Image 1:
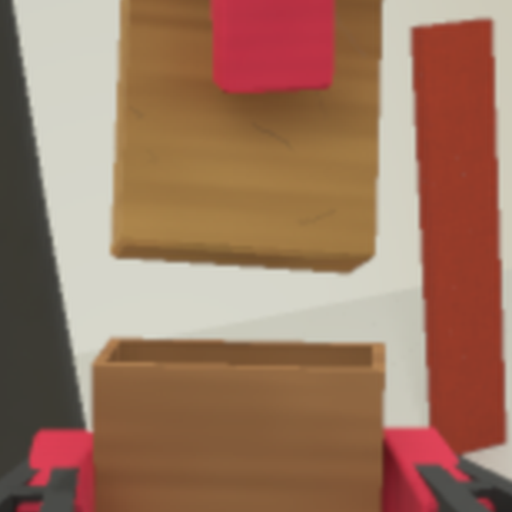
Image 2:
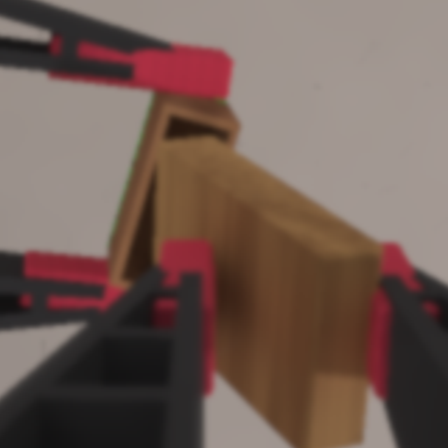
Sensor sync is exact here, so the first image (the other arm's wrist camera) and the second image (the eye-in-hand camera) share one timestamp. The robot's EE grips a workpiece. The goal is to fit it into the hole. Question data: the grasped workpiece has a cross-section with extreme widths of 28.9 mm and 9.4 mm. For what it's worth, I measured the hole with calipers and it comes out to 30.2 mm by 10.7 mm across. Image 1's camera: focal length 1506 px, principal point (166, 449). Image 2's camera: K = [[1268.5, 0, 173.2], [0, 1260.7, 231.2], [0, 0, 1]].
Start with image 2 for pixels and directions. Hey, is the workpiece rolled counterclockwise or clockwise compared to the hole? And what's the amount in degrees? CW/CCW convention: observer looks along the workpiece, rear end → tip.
counterclockwise, 16°
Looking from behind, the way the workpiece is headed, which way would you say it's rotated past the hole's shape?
Counterclockwise.
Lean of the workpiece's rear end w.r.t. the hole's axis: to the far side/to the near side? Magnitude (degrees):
far side, 12°
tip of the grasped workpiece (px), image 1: (240, 259)
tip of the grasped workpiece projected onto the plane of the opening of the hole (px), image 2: (175, 205)
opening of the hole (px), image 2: (174, 206)
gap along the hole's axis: 1.10 cm
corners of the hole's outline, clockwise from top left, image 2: (170, 113), (231, 130), (179, 295), (119, 279)
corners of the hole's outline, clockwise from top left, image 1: (120, 340), (372, 345), (372, 368), (105, 362)
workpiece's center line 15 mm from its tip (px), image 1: (245, 130)
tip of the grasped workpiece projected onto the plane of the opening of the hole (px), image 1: (240, 353)
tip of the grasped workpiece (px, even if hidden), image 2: (180, 223)
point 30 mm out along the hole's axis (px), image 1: (242, 88)
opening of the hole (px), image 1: (241, 353)
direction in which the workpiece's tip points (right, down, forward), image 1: [-0.04, 1.00, -0.07]
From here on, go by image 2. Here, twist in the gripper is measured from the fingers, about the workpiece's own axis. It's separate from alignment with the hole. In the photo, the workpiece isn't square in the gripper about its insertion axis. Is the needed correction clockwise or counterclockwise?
Counterclockwise
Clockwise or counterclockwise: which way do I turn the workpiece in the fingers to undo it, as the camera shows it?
counterclockwise
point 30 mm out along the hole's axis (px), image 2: (189, 257)
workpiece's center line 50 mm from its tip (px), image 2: (344, 355)
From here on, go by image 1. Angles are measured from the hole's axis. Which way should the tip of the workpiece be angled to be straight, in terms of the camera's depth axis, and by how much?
Away from the camera, 21°
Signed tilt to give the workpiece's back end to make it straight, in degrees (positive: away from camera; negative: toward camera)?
-21°
